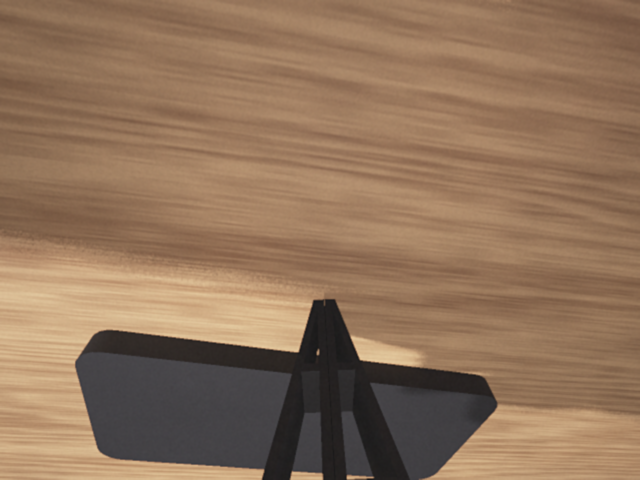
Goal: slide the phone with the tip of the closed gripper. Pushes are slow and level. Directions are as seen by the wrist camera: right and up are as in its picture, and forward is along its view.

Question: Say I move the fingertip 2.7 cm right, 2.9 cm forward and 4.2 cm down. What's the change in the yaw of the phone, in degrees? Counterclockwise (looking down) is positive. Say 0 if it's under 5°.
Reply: -19

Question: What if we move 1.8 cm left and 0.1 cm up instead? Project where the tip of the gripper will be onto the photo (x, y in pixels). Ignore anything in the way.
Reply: (269, 315)

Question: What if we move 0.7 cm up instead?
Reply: (324, 298)

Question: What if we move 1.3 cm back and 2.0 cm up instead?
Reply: (324, 262)

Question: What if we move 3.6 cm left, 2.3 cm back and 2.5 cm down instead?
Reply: (188, 432)
